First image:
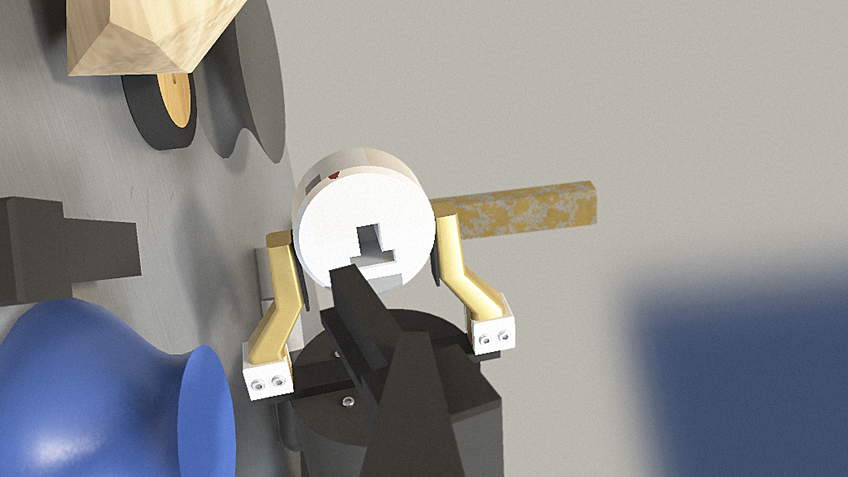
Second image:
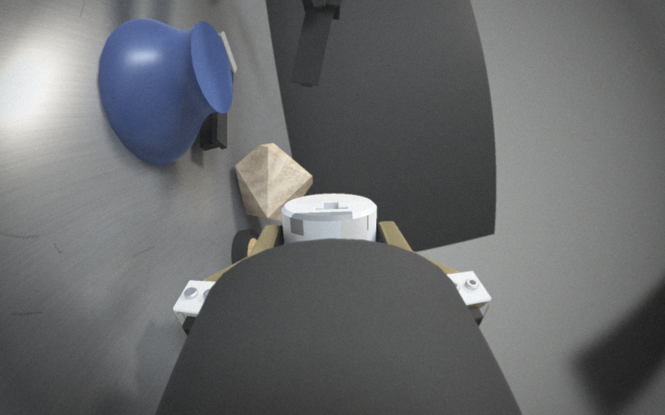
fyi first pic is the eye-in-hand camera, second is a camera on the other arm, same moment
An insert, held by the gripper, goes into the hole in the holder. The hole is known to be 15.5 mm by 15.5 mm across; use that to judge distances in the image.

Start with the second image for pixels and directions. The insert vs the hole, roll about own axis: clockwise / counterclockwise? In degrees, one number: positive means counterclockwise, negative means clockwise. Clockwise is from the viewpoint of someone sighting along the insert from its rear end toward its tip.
-1.4
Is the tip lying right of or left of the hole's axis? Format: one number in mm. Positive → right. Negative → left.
-11
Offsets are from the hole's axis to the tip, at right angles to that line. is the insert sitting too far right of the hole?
no
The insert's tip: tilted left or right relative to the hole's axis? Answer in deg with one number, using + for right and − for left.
-11.7
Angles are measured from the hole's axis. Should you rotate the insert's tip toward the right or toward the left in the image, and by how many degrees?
Toward the right, 11.7°
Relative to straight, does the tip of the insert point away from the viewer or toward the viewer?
away
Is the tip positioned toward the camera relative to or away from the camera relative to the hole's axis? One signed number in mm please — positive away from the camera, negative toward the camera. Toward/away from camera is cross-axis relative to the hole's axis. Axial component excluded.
19
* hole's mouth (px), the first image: (370, 246)
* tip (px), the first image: (345, 291)
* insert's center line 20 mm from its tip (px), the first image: (370, 331)
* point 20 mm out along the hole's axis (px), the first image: (377, 271)
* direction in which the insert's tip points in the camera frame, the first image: [-0.38, -0.40, 0.83]
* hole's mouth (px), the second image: (330, 204)
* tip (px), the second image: (305, 84)
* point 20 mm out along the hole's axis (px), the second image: (329, 165)
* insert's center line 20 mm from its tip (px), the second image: (312, 52)
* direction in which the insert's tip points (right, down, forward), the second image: [-0.18, 0.93, 0.31]
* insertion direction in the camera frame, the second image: [0.03, 0.97, 0.26]
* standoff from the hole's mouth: 65 mm
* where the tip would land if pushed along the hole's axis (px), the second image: (309, 197)
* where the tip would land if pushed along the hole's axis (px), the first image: (328, 202)
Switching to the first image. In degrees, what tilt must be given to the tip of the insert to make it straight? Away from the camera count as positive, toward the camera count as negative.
+4.3°
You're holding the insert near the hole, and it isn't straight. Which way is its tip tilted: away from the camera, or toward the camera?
toward
